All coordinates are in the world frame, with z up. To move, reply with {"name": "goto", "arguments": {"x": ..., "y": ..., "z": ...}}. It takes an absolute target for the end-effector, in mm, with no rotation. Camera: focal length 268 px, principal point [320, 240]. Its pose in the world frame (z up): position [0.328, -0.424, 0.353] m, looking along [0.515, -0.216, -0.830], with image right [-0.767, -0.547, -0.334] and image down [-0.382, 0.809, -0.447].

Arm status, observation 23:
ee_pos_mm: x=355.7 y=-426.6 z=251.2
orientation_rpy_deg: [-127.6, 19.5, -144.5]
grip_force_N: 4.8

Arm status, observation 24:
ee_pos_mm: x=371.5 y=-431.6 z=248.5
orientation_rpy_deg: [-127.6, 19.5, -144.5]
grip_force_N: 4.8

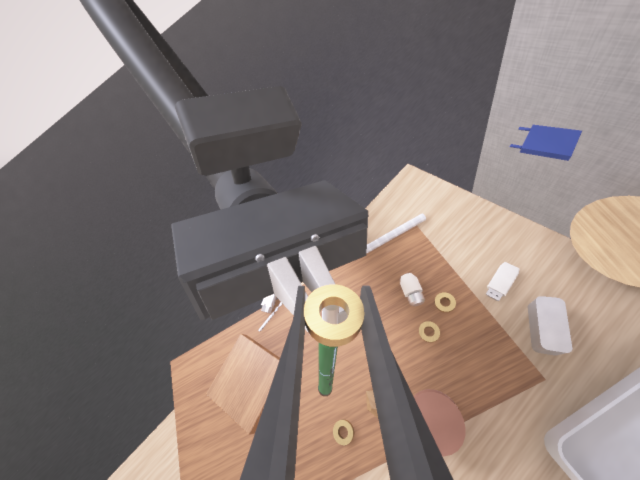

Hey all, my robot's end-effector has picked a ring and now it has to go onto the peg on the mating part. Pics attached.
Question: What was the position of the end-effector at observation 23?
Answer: x=355.7 y=-426.6 z=251.2
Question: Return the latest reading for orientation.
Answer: [-127.6, 19.5, -144.5]
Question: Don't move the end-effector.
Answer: {"name": "goto", "arguments": {"x": 371.5, "y": -431.6, "z": 248.5}}
